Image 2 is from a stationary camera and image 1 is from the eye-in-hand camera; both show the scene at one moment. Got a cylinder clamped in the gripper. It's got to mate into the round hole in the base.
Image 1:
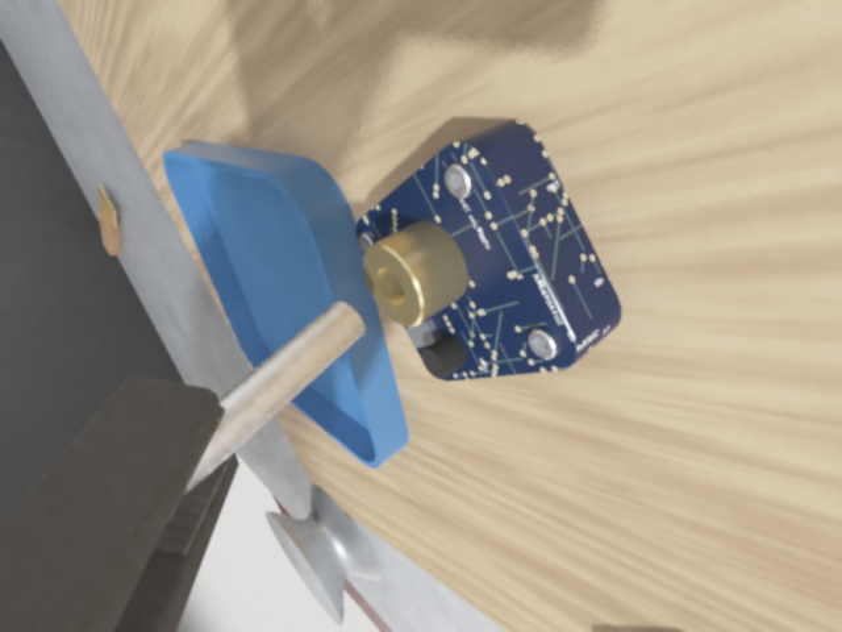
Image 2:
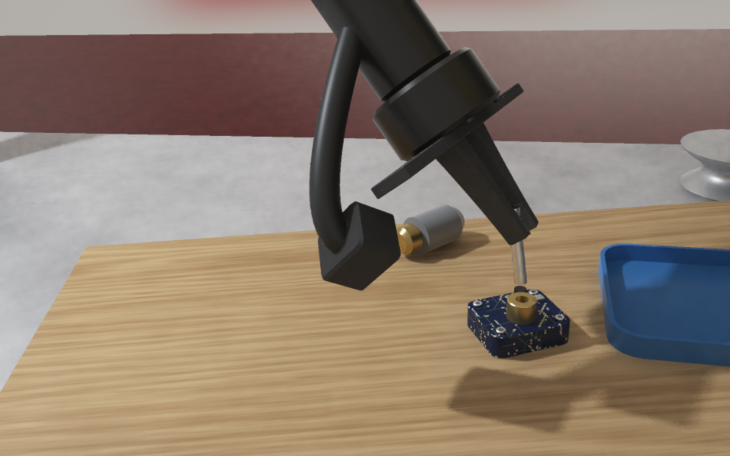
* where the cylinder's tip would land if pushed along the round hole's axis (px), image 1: (395, 291)
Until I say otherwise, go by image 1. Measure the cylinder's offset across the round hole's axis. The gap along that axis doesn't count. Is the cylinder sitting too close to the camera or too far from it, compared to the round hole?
Too close
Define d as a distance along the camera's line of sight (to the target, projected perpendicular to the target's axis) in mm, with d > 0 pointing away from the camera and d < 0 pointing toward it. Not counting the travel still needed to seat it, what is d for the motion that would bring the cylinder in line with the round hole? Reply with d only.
1
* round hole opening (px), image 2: (522, 299)
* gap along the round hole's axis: 10 mm
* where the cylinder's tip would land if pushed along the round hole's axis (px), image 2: (519, 298)
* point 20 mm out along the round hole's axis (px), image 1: (287, 345)
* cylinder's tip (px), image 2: (520, 282)
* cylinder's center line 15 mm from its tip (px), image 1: (276, 381)
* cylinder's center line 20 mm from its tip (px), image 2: (517, 246)
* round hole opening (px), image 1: (390, 287)
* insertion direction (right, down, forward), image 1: [0.73, -0.46, 0.51]
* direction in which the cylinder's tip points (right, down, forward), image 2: [0.16, 0.94, 0.30]
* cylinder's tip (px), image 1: (349, 318)
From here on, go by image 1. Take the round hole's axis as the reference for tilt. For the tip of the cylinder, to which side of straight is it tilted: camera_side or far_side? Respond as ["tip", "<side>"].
["tip", "far_side"]
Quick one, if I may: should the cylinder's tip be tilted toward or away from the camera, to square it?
Toward
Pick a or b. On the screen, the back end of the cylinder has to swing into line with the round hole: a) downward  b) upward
b
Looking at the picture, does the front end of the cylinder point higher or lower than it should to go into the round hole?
higher
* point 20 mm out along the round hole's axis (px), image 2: (524, 265)
